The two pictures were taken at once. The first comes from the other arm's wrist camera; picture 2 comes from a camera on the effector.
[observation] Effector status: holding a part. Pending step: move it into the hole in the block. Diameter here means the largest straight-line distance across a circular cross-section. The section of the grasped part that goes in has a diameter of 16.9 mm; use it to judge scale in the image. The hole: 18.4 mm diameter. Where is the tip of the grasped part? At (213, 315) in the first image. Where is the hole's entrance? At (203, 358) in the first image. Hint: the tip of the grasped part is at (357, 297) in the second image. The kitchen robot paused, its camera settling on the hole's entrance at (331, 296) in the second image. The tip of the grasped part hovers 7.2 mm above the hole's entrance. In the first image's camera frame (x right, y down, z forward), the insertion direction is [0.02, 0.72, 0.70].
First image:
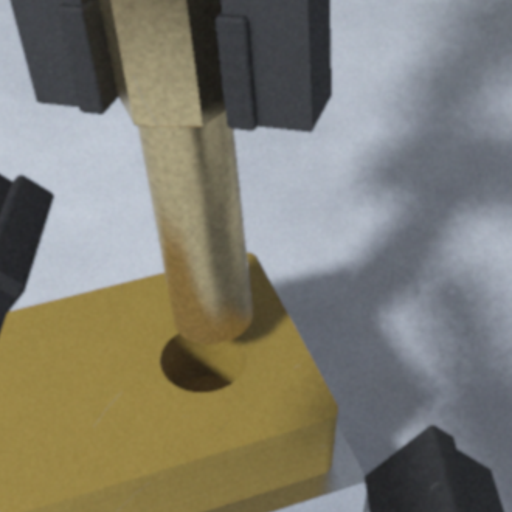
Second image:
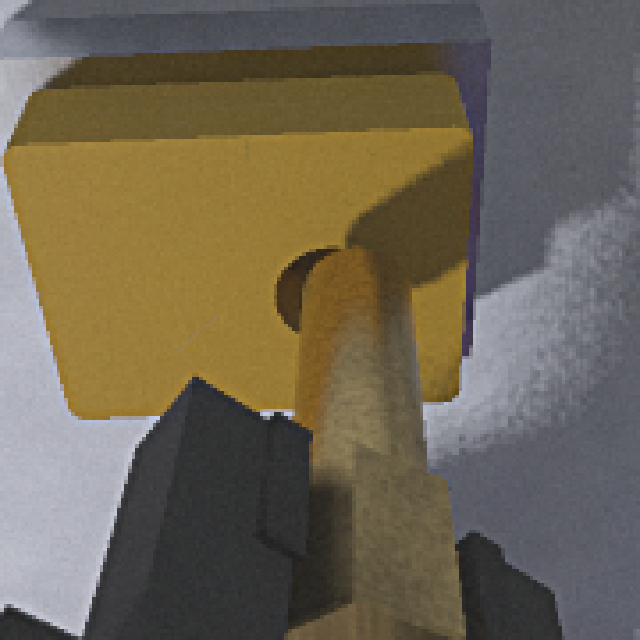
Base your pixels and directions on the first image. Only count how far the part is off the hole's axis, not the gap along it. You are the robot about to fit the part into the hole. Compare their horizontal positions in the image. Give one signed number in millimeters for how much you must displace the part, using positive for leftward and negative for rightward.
+3 mm

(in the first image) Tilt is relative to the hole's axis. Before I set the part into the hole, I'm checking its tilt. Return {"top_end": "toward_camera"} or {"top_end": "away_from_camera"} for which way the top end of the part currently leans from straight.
{"top_end": "away_from_camera"}

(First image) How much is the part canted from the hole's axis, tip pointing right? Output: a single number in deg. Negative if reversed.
4

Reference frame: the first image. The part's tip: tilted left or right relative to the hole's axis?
right

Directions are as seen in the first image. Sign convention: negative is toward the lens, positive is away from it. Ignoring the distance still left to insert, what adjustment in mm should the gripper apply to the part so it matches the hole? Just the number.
-5

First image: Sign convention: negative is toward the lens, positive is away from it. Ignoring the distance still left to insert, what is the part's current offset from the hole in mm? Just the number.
5
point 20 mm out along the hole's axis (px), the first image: (198, 292)
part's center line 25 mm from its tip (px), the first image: (199, 221)
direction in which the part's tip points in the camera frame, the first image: [0.09, 0.76, 0.64]
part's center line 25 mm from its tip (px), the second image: (358, 388)
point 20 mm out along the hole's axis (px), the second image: (335, 373)
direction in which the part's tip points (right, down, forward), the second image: [0.00, -0.59, 0.81]
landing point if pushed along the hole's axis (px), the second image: (355, 271)
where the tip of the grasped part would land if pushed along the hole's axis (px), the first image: (214, 338)
